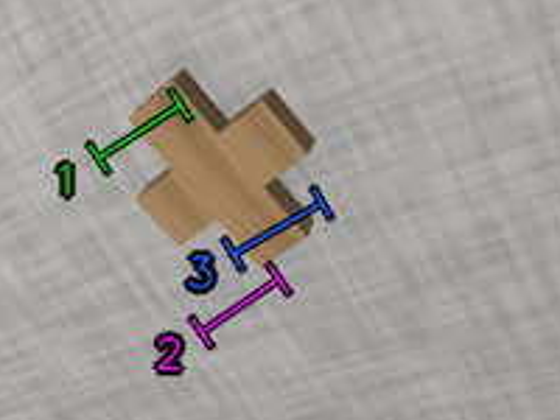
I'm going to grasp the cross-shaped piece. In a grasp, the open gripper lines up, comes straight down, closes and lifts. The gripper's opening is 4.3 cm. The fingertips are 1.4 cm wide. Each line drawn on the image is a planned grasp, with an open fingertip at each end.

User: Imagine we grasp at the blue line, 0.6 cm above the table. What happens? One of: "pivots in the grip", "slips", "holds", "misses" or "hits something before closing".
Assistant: holds
